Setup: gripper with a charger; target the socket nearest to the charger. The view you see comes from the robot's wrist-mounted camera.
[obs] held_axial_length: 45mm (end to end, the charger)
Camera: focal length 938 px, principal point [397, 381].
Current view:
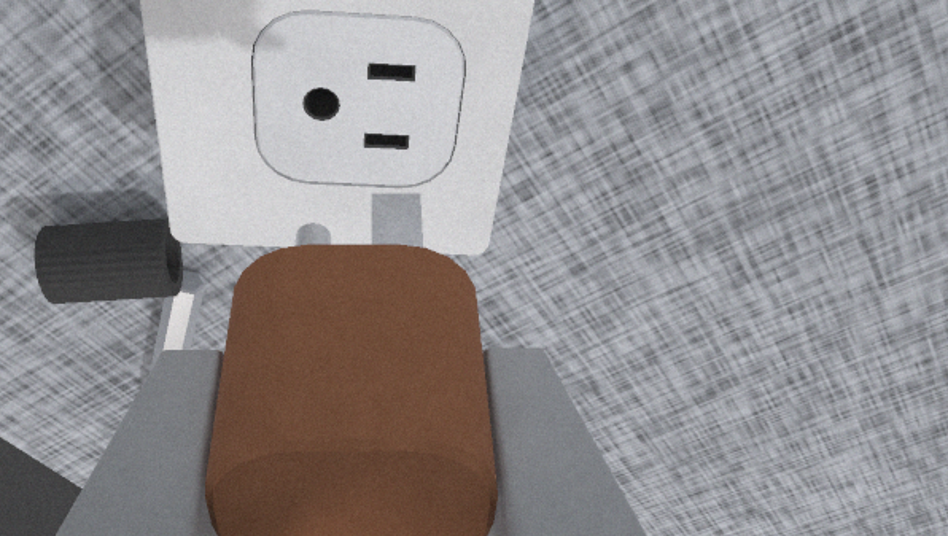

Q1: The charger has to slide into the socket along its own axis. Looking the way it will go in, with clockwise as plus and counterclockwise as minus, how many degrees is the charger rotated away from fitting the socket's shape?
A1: -3°
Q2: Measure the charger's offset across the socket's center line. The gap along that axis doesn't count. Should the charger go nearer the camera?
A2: No
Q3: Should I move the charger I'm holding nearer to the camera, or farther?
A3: I should move it farther.
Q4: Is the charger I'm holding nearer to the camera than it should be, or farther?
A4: It's nearer than it should be.
